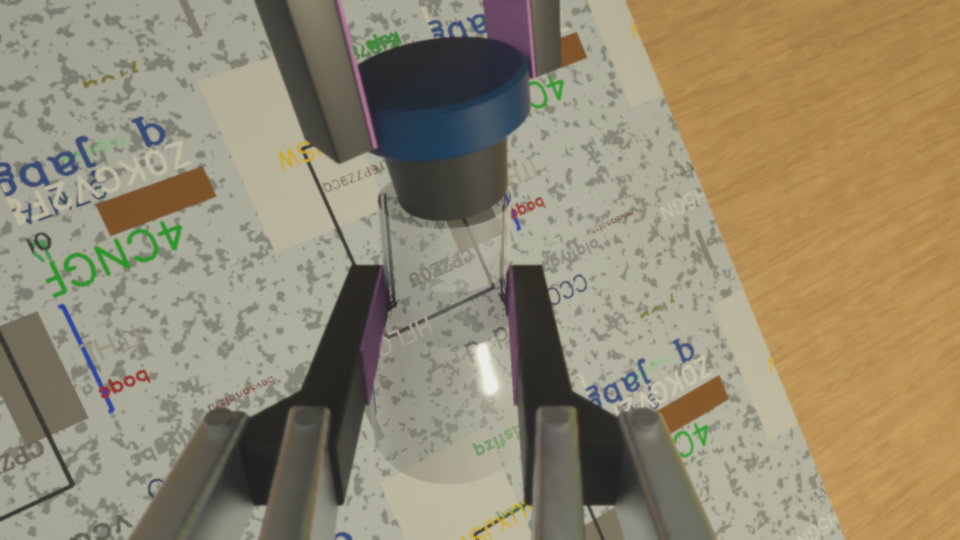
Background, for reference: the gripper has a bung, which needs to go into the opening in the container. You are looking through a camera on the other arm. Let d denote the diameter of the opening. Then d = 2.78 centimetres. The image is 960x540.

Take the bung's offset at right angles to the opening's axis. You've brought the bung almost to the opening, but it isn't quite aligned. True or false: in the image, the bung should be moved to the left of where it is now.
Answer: True
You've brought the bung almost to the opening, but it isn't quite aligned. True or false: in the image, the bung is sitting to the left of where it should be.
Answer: False
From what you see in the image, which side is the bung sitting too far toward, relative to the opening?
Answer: The right
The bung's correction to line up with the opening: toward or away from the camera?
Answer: Away
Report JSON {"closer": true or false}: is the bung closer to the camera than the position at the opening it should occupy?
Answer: {"closer": true}
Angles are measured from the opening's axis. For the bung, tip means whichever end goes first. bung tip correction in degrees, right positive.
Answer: -7
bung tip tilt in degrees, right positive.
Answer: 7
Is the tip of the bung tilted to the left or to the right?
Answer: The tip is tilted to the right.
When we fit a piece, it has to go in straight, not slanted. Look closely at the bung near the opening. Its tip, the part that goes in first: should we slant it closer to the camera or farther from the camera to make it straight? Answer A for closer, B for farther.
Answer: A
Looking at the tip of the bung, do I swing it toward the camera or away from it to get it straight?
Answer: Toward
